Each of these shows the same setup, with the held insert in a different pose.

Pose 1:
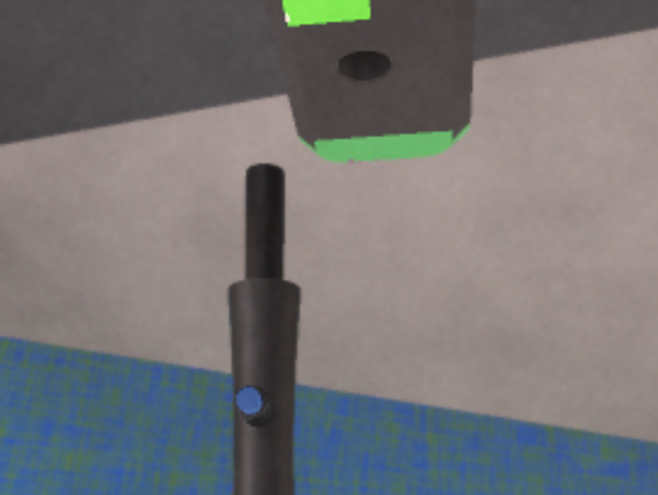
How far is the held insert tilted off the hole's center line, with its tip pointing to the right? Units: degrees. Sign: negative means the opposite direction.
0
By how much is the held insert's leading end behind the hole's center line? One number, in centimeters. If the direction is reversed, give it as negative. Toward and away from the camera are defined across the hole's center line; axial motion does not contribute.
+2.12
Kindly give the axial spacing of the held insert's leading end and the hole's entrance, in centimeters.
0.03

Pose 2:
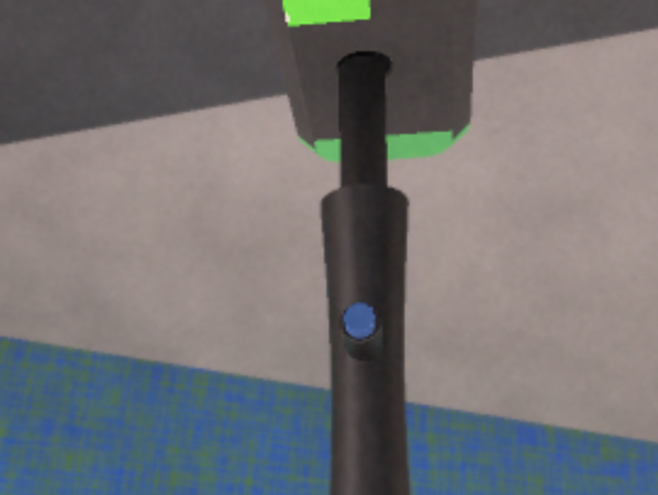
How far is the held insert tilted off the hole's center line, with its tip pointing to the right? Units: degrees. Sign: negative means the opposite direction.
0
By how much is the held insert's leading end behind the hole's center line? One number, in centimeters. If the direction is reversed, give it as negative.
-0.02
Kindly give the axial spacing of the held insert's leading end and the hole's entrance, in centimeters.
0.02

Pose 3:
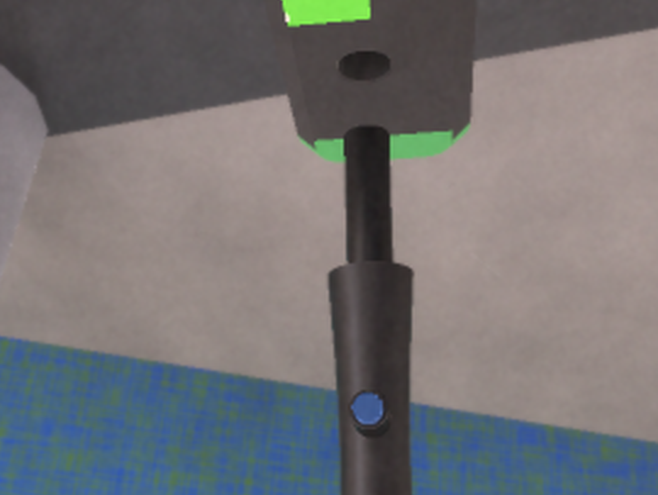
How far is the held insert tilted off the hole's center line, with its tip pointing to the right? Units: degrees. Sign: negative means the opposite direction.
0
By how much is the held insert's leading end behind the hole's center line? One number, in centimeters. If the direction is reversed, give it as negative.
+0.30
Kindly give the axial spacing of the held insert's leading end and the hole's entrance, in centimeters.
0.59

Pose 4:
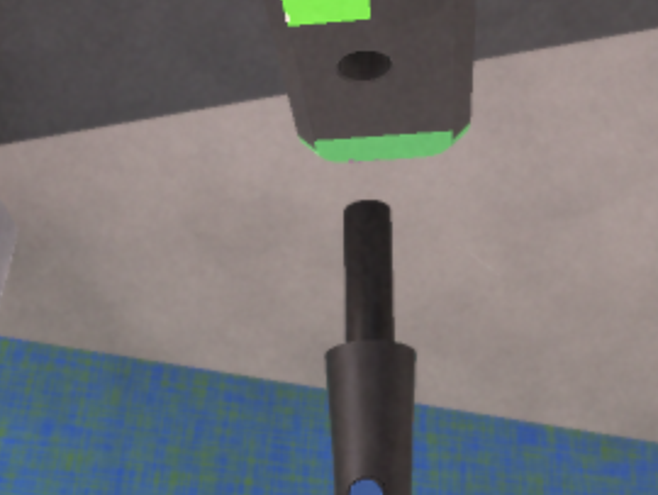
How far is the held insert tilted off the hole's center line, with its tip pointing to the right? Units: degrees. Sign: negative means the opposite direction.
0
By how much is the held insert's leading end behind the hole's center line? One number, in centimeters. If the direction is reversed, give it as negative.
0.00
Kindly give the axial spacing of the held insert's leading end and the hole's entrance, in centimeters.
1.59

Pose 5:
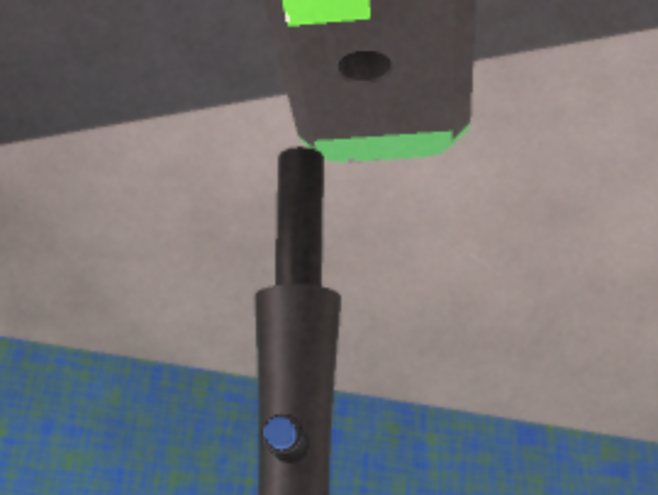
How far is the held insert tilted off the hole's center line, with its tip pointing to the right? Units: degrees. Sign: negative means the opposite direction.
+2
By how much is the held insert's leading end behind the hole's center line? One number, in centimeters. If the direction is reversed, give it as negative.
+0.23
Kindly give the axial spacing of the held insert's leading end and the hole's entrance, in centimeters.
0.86

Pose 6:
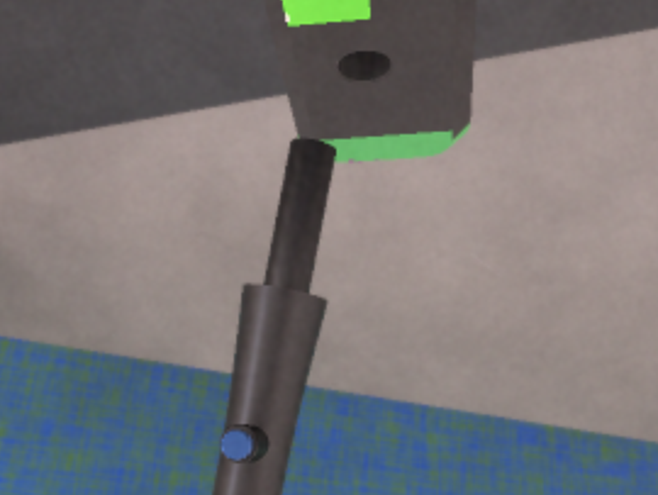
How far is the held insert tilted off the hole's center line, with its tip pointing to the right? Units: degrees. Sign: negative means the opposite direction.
+12
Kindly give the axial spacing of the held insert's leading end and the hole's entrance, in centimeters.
0.86

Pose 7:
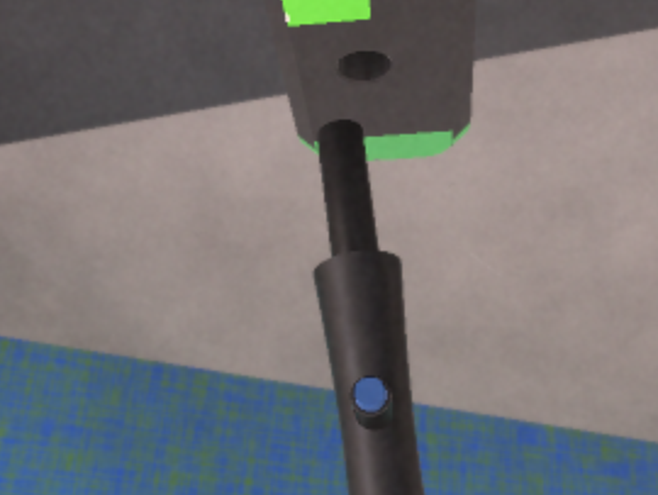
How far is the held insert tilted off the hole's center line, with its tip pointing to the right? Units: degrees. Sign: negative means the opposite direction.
-6
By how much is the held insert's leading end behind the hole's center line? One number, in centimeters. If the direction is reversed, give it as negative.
+0.09
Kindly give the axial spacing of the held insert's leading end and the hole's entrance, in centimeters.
0.66

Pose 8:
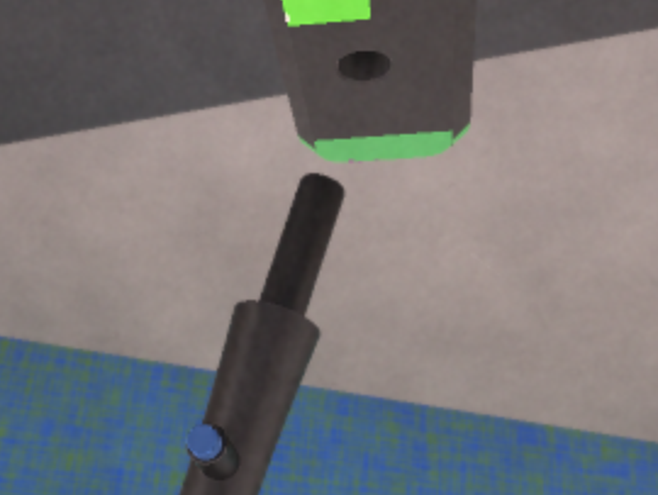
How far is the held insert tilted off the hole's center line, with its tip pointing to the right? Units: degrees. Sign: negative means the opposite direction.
+18
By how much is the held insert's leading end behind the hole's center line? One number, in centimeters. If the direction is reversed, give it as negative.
+0.01
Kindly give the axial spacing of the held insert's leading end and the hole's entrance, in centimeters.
1.31
